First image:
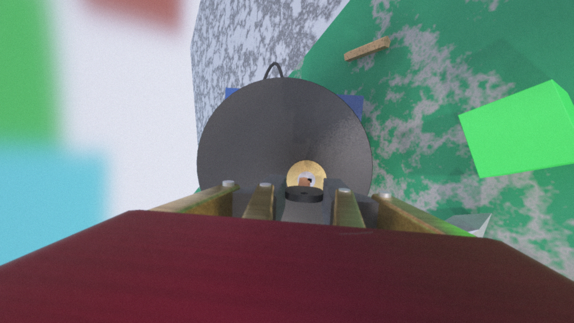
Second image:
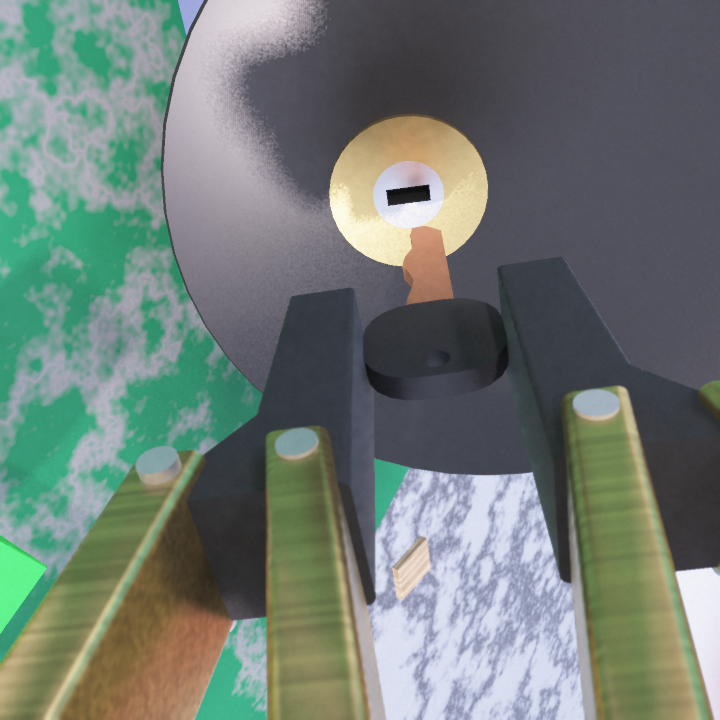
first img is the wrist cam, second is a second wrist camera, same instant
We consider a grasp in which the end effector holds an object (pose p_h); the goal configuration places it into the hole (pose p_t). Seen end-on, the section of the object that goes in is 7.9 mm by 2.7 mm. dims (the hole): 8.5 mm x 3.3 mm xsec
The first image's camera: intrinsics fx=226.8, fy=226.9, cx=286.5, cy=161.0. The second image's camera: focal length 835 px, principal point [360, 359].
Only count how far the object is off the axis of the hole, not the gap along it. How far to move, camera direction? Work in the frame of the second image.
3.1 mm toward the camera.
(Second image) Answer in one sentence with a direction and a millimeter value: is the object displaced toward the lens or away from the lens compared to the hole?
It is displaced 3.1 mm away from the lens.
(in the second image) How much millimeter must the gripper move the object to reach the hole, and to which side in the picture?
1.3 mm to the left
